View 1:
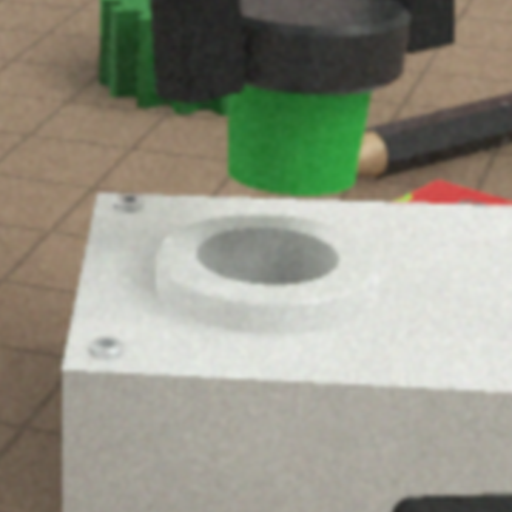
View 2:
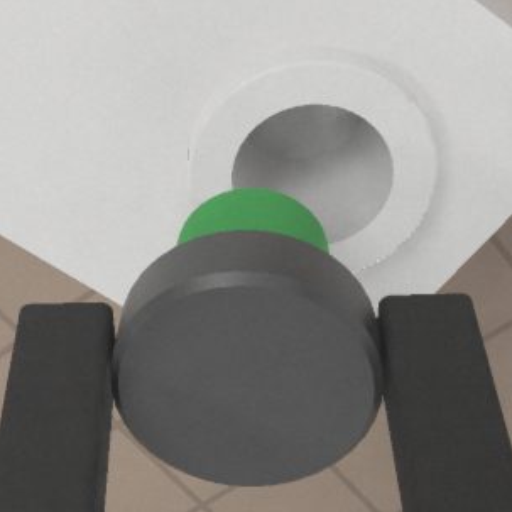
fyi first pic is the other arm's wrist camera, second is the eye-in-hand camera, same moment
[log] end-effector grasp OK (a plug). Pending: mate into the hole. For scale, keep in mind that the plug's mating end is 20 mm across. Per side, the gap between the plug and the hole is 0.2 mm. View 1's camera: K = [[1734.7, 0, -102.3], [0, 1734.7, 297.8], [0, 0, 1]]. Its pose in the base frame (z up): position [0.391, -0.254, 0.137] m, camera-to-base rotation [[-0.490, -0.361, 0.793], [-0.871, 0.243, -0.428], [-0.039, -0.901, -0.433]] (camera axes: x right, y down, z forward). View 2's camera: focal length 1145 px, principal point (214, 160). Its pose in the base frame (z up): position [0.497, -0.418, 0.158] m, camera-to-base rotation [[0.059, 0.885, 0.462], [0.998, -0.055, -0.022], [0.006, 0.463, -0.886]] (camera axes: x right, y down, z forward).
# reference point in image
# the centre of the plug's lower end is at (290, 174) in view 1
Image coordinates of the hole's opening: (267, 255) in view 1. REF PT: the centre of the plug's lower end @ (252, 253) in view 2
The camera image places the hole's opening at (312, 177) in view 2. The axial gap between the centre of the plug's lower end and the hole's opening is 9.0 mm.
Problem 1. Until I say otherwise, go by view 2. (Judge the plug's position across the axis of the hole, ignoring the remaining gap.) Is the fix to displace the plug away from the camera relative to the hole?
No

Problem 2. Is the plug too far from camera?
Yes

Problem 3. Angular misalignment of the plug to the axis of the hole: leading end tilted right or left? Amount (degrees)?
4° right

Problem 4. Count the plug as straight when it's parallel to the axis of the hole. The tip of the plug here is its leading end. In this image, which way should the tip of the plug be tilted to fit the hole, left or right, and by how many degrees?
Left, 4 degrees
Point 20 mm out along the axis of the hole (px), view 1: (274, 125)
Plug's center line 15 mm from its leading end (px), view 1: (301, 75)
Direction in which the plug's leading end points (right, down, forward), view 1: [-0.01, 0.92, 0.39]
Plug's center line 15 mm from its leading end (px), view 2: (248, 328)
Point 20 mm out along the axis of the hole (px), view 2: (327, 263)
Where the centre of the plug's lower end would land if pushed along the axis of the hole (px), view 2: (250, 215)
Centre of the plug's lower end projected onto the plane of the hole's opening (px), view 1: (287, 231)
